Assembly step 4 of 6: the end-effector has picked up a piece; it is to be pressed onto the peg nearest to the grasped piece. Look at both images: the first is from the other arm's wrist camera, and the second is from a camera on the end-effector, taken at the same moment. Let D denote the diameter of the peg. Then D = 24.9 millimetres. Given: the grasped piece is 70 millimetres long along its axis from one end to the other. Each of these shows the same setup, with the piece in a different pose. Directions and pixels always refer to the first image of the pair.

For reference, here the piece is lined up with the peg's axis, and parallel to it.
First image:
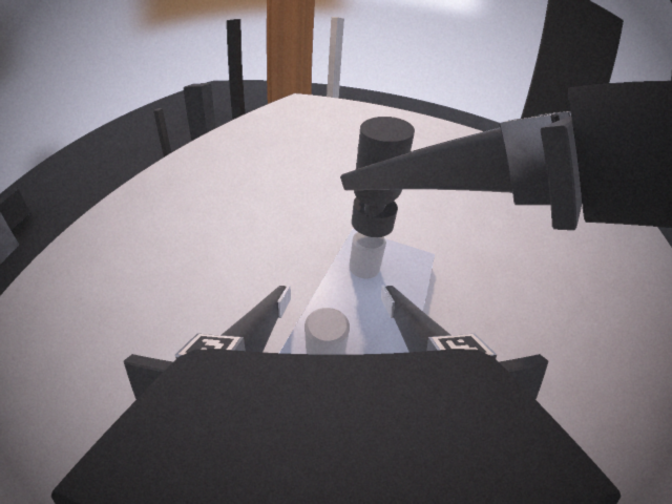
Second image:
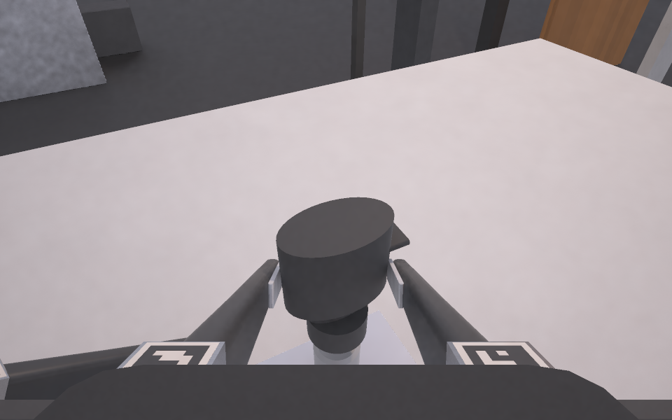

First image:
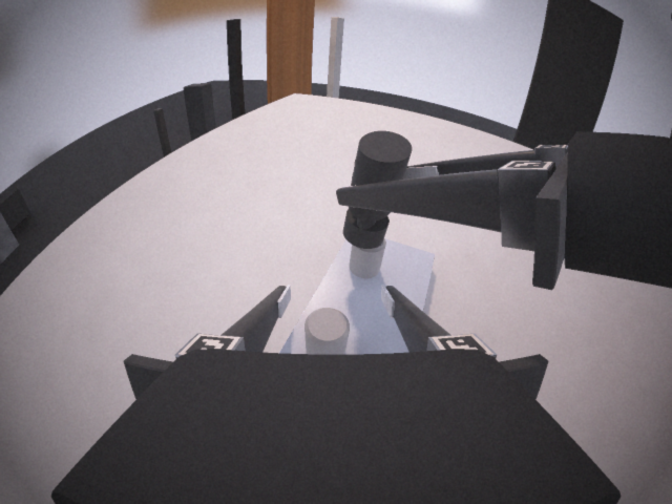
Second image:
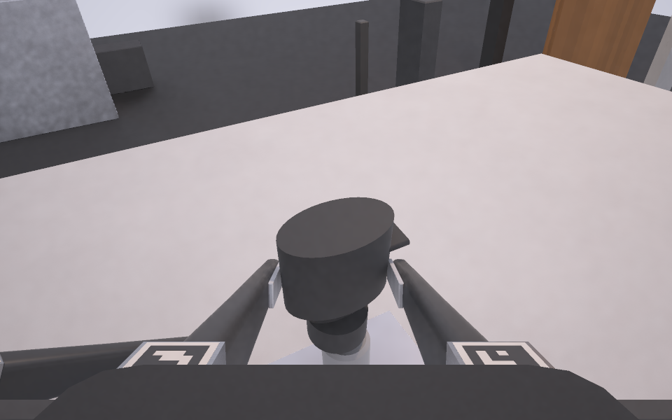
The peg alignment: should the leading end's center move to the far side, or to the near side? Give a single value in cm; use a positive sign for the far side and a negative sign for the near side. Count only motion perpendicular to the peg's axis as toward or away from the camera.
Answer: 0.14
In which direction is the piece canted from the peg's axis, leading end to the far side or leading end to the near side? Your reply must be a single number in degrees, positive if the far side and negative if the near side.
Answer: 1.1

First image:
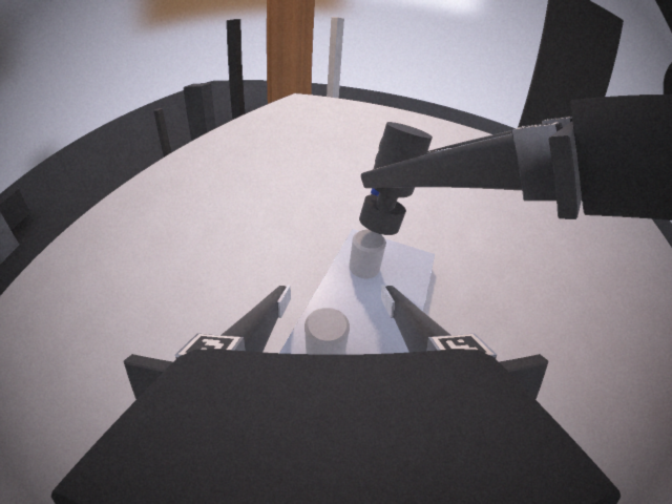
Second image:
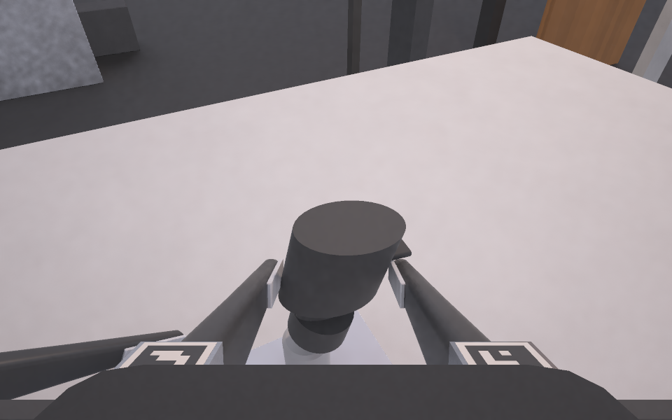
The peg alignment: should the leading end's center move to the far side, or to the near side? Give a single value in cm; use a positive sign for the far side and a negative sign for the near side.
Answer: -0.44
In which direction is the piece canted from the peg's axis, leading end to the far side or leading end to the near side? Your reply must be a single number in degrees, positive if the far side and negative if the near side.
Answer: -11.1

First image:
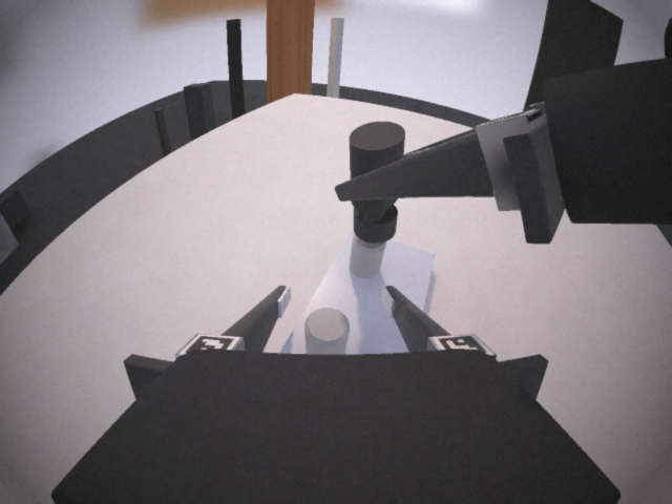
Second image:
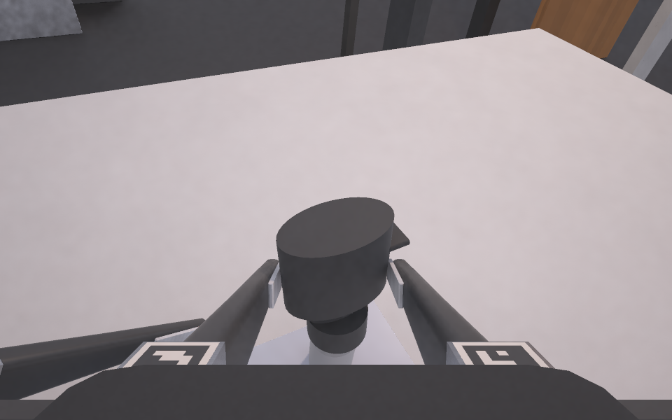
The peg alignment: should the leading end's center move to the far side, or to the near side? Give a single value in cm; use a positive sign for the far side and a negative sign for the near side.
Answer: 0.12
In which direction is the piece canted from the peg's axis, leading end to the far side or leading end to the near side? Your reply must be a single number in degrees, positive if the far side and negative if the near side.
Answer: 1.6

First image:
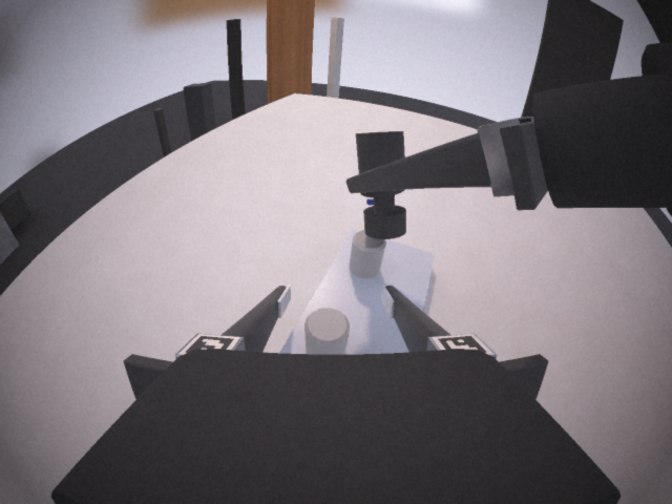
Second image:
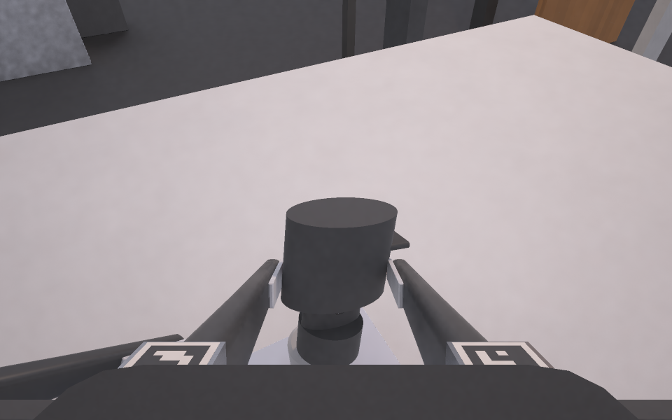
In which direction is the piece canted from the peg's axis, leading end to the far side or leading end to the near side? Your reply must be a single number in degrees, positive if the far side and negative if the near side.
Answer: -17.4

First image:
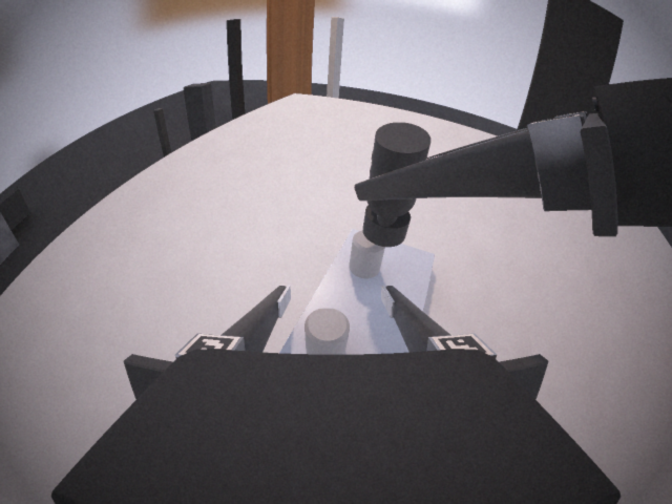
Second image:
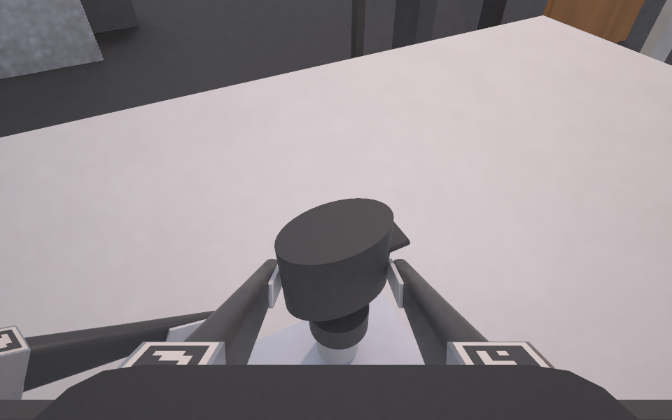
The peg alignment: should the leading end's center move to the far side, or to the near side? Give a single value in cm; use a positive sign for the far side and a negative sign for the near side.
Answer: 0.58
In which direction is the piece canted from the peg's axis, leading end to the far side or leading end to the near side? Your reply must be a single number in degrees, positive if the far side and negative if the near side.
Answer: 1.6
